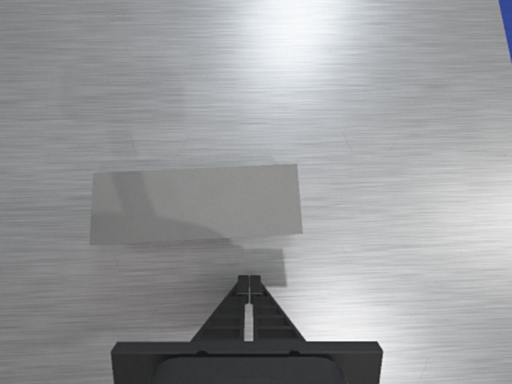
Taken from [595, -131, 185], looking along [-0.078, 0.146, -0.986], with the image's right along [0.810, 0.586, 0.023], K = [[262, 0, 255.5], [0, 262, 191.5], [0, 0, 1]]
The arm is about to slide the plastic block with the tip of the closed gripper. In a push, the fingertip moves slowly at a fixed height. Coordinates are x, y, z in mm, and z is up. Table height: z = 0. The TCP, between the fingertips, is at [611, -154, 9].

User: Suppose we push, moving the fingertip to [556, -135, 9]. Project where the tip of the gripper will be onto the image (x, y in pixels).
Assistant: [199, 204]

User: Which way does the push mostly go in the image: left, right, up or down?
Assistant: up

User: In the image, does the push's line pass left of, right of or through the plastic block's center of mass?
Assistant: Through it

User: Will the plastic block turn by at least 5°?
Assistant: No
